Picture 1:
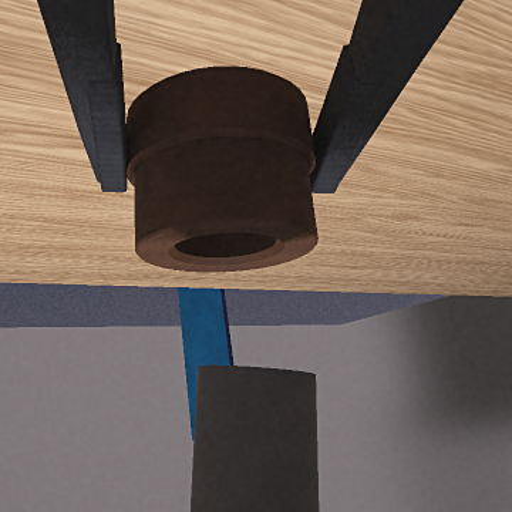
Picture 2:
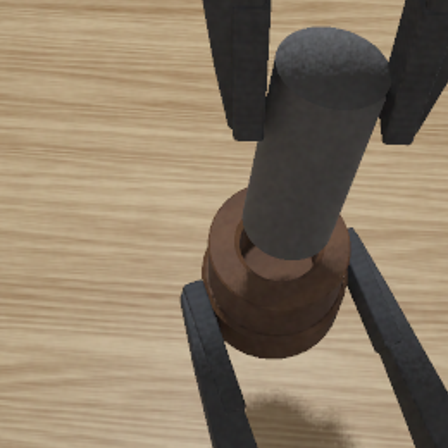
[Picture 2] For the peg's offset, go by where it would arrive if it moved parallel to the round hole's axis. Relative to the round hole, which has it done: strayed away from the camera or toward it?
toward

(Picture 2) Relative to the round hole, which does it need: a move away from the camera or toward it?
away

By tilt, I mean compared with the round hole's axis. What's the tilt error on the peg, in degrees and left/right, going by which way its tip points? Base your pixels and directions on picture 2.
4° left

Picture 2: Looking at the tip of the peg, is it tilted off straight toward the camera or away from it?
Toward
